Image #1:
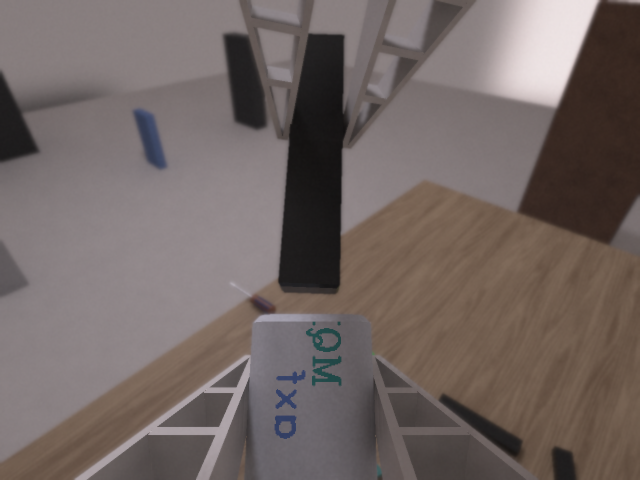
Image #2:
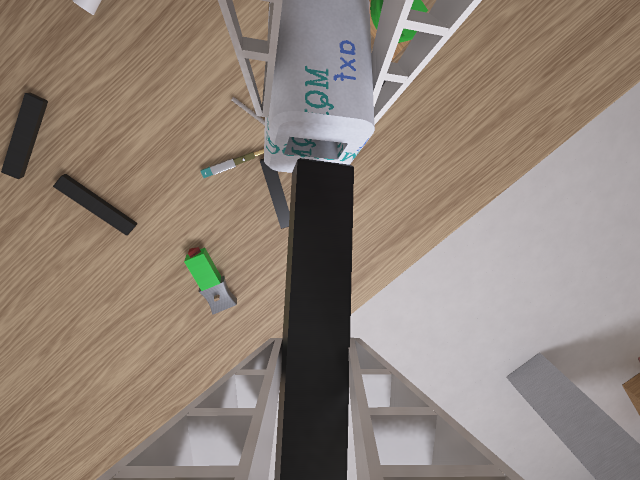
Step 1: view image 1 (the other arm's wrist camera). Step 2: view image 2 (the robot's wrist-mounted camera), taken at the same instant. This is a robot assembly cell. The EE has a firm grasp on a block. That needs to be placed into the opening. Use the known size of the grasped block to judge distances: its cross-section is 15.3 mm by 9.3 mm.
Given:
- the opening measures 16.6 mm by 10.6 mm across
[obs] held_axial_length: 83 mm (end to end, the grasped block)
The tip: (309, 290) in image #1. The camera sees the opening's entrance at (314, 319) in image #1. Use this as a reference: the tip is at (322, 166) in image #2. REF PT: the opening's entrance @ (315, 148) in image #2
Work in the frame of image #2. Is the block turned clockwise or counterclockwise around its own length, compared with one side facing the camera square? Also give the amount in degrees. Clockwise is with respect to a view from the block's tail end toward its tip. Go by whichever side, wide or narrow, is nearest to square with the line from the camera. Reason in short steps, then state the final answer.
Across its tip, its midline runs from (297, 163) to (346, 170)
Square to the camera, that would run from (297, 165) to (347, 167)
So it's rolled about 13° clockwise
So: 13° clockwise

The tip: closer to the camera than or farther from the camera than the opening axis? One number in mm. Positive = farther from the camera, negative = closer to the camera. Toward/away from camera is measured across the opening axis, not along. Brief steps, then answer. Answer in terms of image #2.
Image #2: tip at (322, 166), opening at (315, 148)
Image #1: tip at (309, 290), opening at (314, 319)
Let g be the gap along the axis, d the offset away from image #2's camera, and s the offset to the right in image #2
s ≈ 2.0 mm
In image #2 it looks 4.8 mm out along the axis: 0.89 g + 0.45 d = 4.8
In image #1 it looks 7.3 mm out along the axis: 1.0 g - 0.09 d + 0.02 s = 7.3
Solving: g = 7.0 mm, d = -3.1 mm
So: -3.1

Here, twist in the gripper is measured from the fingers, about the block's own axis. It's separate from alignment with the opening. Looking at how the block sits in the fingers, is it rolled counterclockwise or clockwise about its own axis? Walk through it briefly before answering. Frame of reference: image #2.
Across its tip, its midline runs from (297, 163) to (346, 170)
Square in the fingers, that would run from (297, 166) to (347, 167)
So it's rolled about 13° clockwise
So: clockwise

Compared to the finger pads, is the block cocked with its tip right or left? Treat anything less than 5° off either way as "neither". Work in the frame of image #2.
neither

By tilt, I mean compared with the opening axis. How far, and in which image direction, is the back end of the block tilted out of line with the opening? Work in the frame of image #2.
3° to the left

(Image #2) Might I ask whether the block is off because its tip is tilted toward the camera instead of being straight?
Yes
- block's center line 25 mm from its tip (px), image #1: (313, 202)
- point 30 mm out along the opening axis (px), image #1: (314, 212)
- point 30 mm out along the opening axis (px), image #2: (315, 251)
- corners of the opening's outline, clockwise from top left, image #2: (289, 136), (348, 143), (337, 159), (283, 154)
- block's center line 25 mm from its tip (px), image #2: (318, 256)
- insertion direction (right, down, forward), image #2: [-0.01, -0.97, 0.23]
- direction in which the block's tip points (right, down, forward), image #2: [0.04, -0.98, 0.20]
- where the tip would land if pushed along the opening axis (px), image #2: (322, 143)
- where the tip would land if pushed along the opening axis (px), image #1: (309, 318)

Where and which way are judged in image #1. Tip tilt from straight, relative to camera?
2° toward the camera.

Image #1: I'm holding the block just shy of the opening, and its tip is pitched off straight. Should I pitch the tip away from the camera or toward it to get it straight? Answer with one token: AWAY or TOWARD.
AWAY
